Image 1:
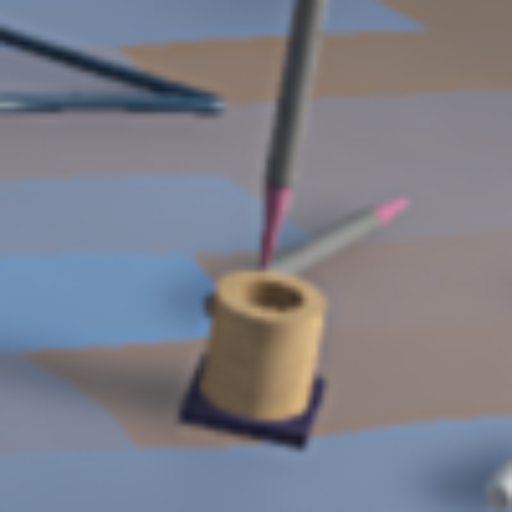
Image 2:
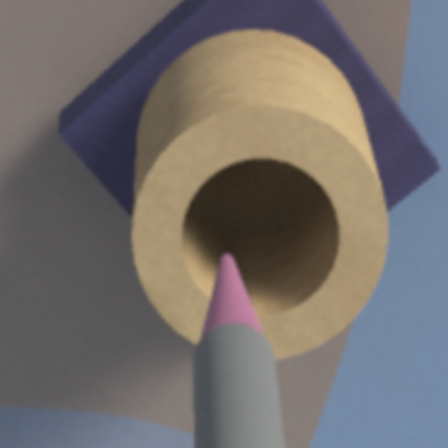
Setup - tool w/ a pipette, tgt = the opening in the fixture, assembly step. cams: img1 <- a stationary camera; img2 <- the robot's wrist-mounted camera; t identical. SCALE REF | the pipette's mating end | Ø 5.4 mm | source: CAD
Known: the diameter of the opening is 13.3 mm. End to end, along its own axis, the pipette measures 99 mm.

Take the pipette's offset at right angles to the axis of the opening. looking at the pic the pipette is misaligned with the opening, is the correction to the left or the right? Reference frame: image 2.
to the right
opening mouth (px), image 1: [270, 295]
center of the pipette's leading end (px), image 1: [263, 270]
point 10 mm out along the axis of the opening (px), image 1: [278, 250]
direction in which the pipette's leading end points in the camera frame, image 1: [-0.05, 0.89, 0.46]
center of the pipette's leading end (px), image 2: [226, 260]
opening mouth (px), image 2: [260, 239]
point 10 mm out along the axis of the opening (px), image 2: [265, 284]
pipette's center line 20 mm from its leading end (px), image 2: [233, 362]
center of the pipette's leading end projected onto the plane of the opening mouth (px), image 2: [225, 241]
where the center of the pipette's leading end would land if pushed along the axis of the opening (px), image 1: [260, 289]
